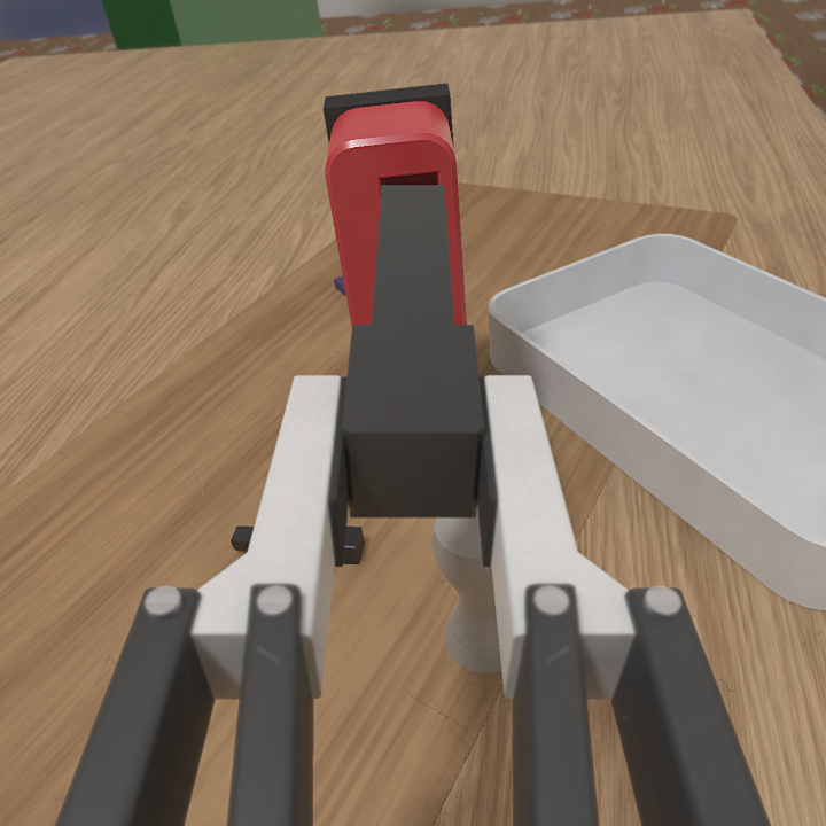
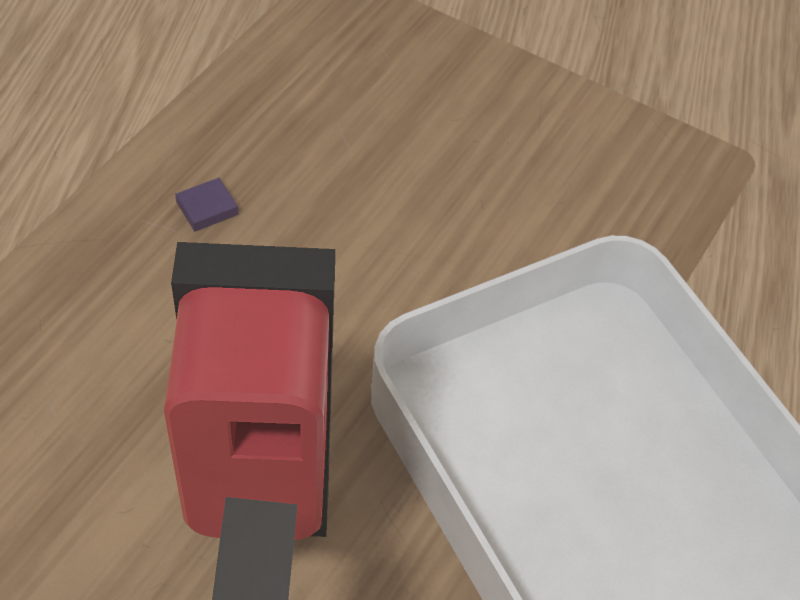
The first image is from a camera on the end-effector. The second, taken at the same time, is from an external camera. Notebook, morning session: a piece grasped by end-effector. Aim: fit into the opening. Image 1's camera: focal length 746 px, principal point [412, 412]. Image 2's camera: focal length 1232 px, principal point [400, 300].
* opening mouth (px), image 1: [411, 203]
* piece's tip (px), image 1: [412, 214]
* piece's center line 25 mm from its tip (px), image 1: [412, 258]
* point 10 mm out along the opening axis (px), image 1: [412, 216]
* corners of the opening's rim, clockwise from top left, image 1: [379, 178], [437, 172], [442, 227], [386, 233]
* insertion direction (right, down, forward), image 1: [-0.03, -0.62, 0.79]
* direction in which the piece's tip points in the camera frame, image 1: [0.00, -0.66, 0.75]
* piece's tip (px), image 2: [259, 514]
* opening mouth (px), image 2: [265, 441]
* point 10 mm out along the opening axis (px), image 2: [262, 475]
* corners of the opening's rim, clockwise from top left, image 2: [229, 422], [300, 425], [300, 459], [233, 457]
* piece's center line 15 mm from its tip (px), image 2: [252, 572]
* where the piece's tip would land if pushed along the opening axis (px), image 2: [266, 427]
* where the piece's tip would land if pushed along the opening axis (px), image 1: [410, 181]
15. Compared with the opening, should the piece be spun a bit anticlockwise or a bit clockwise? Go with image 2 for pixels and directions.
anticlockwise
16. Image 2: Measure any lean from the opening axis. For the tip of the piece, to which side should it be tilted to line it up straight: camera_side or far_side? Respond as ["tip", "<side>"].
["tip", "far_side"]
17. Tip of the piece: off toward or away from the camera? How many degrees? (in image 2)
Toward, 3°
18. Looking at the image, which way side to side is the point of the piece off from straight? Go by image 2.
Right
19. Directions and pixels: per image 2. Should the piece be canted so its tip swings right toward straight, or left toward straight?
Left
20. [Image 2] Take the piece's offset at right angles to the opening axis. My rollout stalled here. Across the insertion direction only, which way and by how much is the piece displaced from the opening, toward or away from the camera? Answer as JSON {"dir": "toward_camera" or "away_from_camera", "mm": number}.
{"dir": "toward_camera", "mm": 7.1}
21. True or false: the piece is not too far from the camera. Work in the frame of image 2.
True
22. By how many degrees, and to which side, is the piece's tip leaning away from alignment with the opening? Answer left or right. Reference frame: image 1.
2 degrees, right
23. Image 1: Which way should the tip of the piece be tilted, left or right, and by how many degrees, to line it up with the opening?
Left, 2 degrees
